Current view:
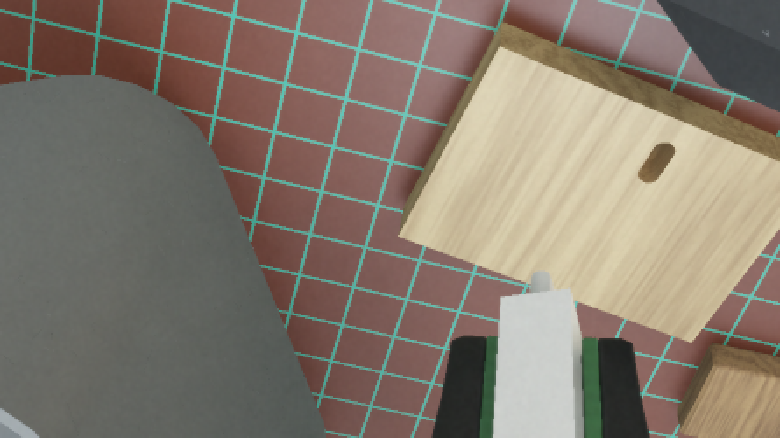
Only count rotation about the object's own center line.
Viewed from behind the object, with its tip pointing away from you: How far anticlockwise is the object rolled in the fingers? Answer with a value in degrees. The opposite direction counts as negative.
11
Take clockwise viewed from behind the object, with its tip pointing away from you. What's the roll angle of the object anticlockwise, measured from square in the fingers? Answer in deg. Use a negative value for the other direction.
11
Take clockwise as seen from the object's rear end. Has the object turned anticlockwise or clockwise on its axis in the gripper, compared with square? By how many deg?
11° anticlockwise
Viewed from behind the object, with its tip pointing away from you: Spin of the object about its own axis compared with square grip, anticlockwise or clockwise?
Anticlockwise
